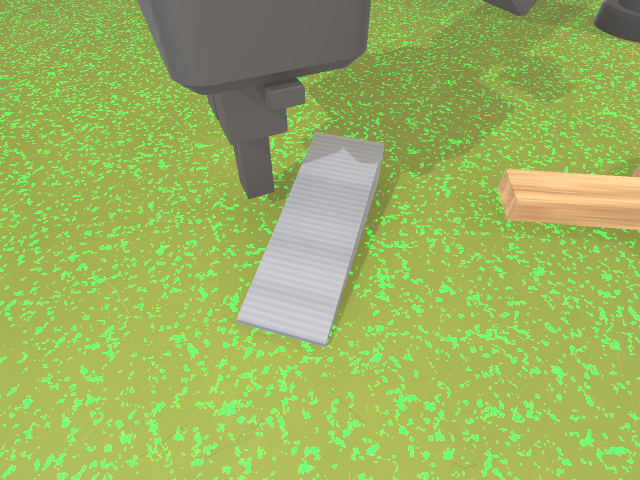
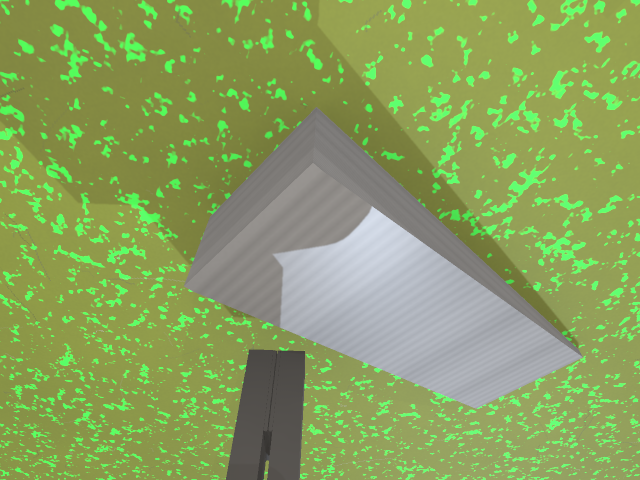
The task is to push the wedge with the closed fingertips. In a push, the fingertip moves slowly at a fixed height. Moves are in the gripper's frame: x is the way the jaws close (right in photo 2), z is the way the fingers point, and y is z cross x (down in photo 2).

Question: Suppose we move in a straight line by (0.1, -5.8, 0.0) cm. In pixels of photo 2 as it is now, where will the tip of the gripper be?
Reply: (277, 185)

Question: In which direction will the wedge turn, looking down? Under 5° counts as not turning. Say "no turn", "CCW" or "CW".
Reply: CW

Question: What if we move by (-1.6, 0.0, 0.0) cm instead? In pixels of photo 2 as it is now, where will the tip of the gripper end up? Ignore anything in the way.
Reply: (221, 364)

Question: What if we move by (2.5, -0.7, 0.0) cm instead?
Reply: (368, 352)

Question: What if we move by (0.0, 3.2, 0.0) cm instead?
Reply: (280, 428)
